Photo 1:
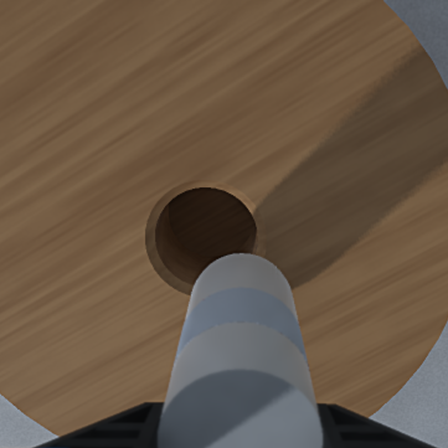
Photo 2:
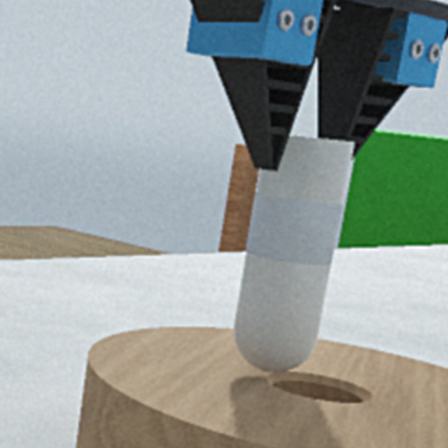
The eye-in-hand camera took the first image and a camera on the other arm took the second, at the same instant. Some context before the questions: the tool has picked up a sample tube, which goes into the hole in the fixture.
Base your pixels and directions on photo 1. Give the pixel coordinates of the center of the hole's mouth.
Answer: (206, 241)
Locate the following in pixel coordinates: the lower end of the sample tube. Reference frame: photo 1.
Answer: (242, 288)
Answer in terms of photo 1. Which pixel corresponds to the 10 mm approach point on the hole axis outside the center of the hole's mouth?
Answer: (203, 253)
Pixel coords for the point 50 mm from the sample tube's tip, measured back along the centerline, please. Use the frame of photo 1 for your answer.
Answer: (240, 398)
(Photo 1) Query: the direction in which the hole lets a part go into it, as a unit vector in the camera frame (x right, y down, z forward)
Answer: [-0.01, -0.35, 0.94]
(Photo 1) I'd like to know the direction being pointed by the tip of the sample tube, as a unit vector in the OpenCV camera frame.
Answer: [-0.01, -0.35, 0.94]
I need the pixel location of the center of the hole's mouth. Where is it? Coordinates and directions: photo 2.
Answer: (318, 386)
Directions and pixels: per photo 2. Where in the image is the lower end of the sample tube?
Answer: (268, 370)
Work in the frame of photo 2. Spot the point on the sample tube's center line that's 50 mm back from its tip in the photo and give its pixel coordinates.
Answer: (301, 183)
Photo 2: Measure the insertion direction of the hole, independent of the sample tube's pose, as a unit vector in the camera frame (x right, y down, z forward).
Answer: [-0.12, 0.97, 0.23]
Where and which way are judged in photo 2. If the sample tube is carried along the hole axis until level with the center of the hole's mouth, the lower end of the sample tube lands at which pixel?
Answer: (267, 377)
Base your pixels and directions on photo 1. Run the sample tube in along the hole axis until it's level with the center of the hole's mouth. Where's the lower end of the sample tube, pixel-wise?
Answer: (242, 285)
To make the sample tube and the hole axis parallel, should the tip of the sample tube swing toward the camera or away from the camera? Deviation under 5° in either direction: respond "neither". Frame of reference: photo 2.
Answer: neither
